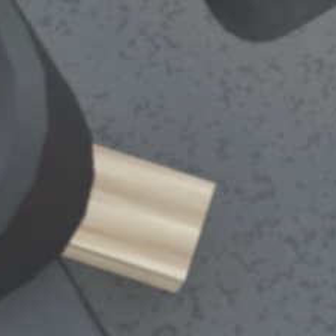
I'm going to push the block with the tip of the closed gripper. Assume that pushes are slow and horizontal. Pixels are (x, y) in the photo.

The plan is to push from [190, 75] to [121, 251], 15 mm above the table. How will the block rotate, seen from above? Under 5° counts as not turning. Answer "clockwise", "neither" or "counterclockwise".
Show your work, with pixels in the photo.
In the photo, it goes mostly down.
The center of mass is at [120, 217].
The push's line passes right of the center of mass.
Pushing down, right of the center of mass, turns it clockwise.
Answer: clockwise
